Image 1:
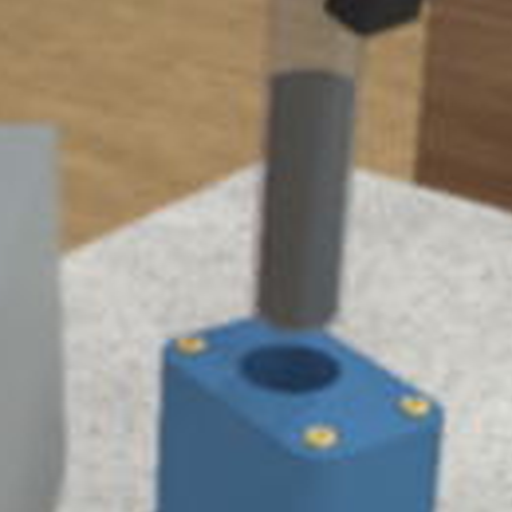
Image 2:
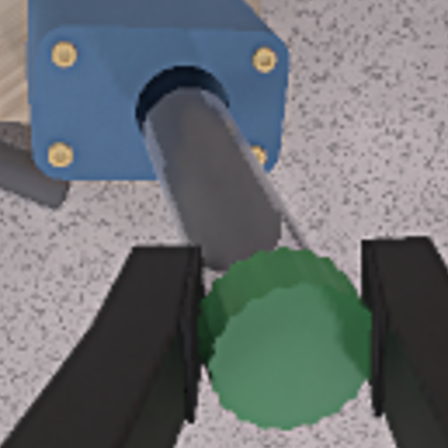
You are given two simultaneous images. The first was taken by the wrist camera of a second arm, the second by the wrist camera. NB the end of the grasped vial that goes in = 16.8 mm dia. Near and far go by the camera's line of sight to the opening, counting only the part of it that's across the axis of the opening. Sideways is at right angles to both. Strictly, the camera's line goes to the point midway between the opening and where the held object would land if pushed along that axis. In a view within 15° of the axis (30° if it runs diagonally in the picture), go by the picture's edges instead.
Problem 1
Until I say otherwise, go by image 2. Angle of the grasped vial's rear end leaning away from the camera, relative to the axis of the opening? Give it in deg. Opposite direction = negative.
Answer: +0.1
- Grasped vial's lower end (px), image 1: [296, 318]
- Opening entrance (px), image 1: [289, 368]
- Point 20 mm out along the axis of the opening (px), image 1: [296, 265]
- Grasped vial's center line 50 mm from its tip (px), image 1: [315, 48]
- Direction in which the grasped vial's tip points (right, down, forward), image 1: [-0.07, 0.95, 0.30]
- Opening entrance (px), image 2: [182, 111]
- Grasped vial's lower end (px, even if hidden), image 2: [187, 129]
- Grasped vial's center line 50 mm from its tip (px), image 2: [244, 249]
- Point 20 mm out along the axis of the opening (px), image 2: [201, 147]
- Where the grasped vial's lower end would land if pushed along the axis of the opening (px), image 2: [178, 111]
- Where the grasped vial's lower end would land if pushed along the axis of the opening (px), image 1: [293, 369]
